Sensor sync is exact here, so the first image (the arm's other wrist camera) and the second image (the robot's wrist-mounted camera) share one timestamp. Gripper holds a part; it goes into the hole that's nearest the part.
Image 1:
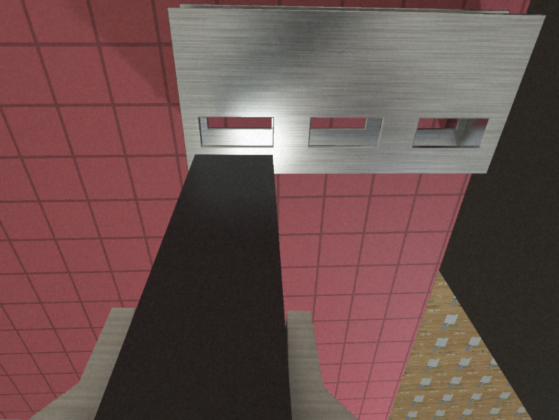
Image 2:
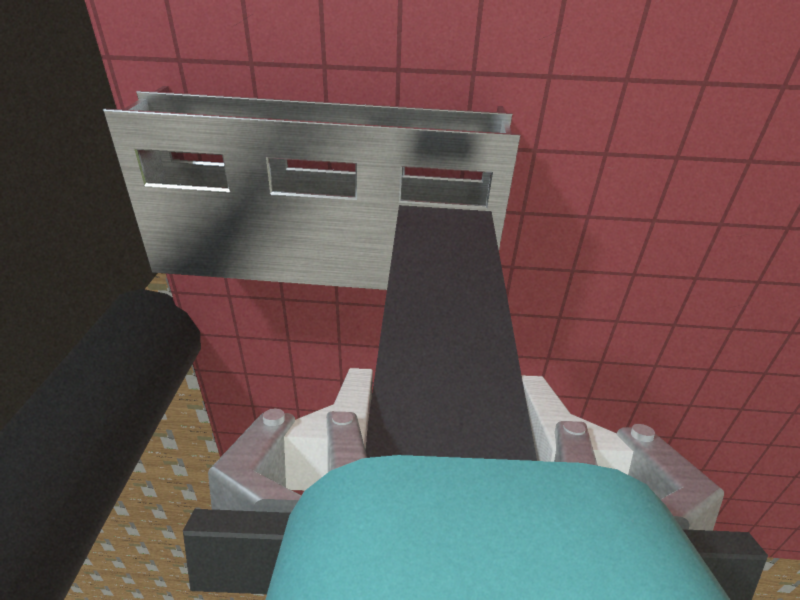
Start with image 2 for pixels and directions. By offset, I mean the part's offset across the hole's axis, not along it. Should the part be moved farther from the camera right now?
Yes
